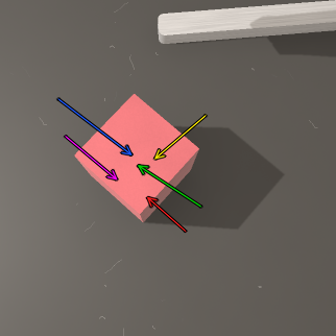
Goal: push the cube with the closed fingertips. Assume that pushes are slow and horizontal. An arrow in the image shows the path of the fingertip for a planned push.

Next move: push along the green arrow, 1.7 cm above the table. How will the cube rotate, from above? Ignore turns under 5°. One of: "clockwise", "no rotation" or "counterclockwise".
no rotation
